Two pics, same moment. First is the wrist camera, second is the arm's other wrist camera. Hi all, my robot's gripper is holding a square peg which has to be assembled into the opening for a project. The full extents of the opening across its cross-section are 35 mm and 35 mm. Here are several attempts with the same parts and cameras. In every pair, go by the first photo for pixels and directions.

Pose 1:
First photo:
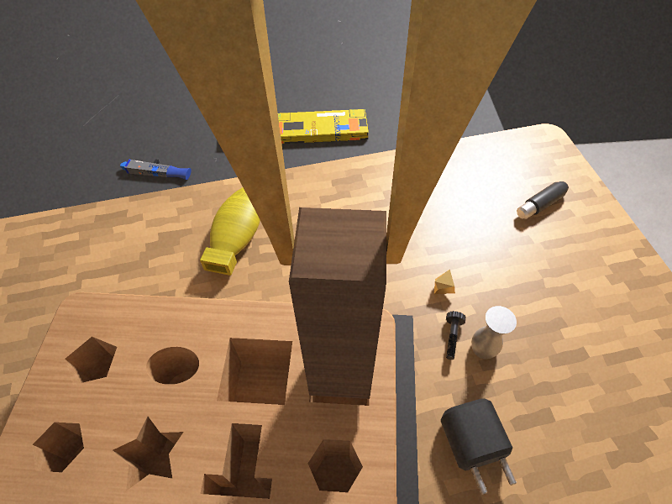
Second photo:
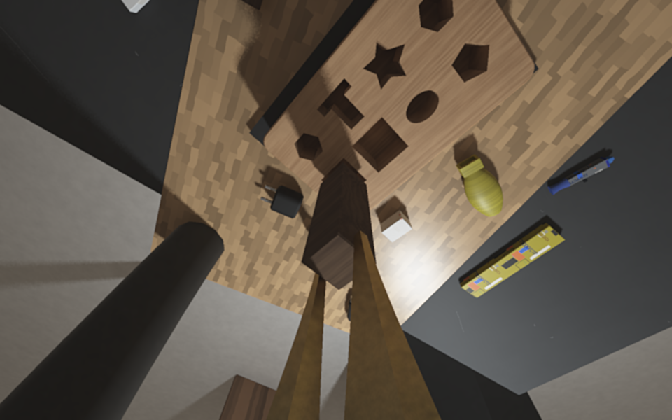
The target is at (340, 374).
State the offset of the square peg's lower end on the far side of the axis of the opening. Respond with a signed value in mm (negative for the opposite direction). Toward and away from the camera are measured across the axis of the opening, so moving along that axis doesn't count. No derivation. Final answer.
0.0
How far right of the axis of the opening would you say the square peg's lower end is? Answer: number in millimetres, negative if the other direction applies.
+0.3
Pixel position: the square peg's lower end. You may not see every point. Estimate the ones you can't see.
(341, 368)

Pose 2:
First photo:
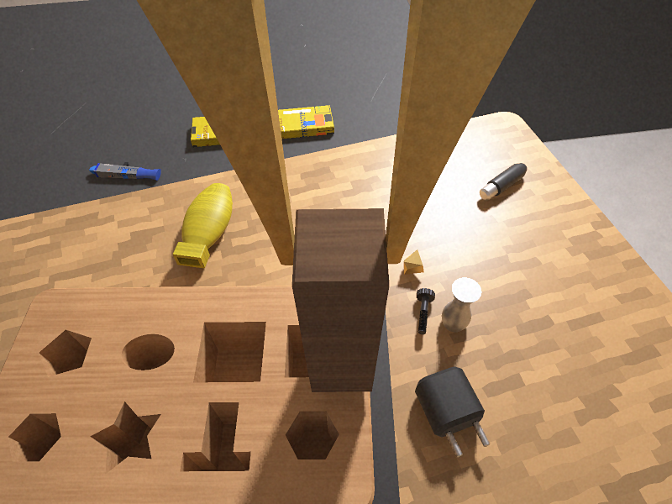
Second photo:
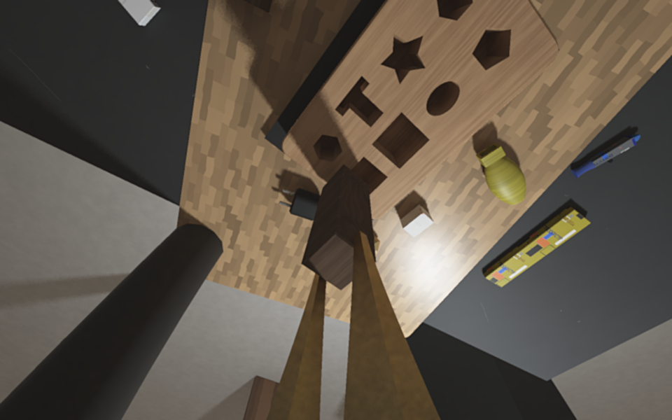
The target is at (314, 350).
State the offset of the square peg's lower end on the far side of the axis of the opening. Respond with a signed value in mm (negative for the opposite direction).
-13.5
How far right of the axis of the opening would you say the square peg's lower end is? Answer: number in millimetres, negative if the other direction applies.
+15.7
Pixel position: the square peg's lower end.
(341, 363)
